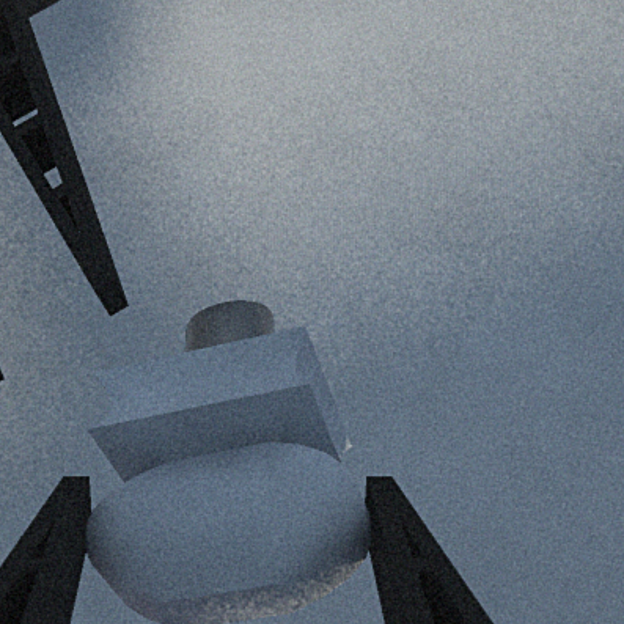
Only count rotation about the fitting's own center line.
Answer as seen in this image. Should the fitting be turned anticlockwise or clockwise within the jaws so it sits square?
Clockwise
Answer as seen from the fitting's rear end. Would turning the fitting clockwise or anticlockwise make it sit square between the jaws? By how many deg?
Clockwise, 18°
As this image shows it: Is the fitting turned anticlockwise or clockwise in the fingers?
Anticlockwise
